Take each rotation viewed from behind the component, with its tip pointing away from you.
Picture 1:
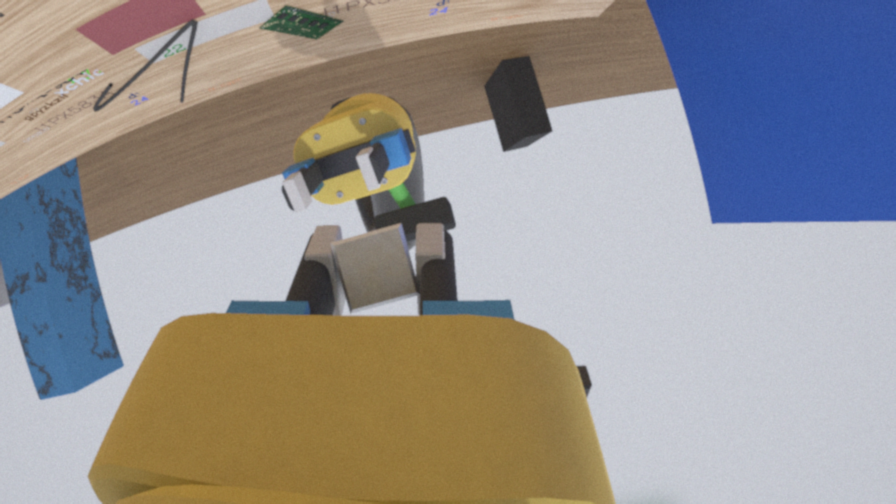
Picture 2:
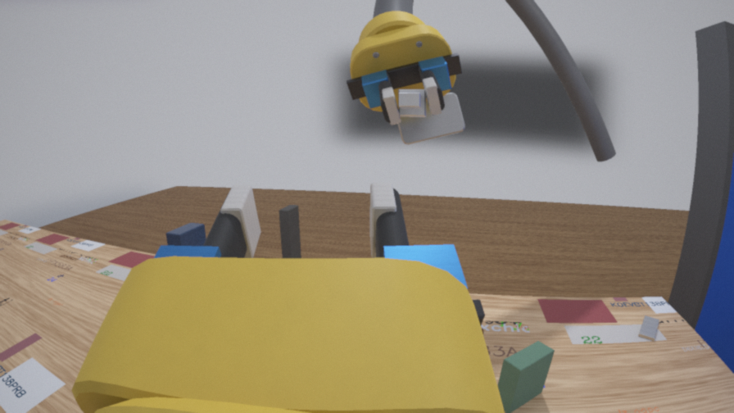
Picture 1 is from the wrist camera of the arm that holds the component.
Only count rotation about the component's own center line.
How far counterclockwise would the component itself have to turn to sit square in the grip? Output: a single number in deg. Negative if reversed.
-15

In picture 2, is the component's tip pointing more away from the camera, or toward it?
Toward
